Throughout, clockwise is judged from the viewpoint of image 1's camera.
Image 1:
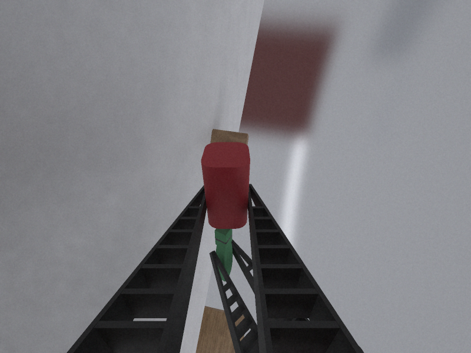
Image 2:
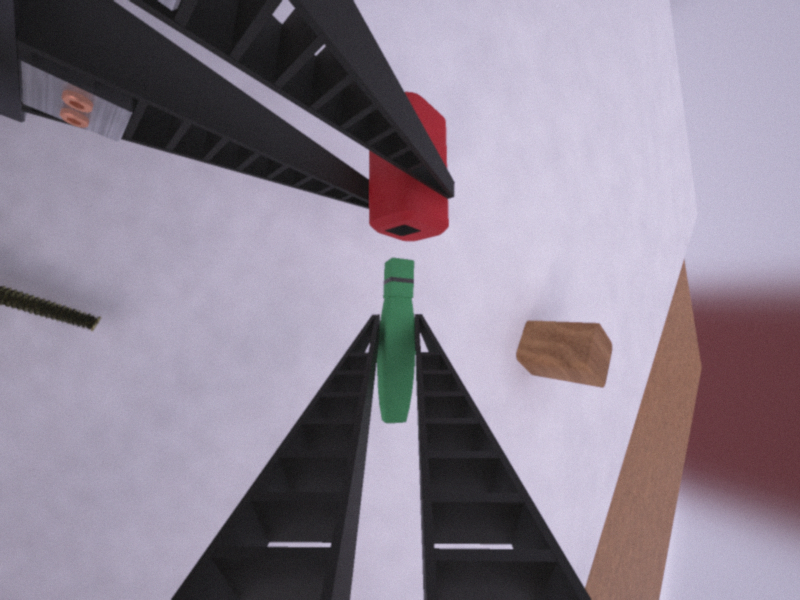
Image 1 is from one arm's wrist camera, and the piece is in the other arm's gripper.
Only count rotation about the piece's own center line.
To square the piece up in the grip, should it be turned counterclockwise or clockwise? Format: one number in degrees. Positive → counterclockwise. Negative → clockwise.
-22
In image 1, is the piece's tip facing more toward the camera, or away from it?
toward
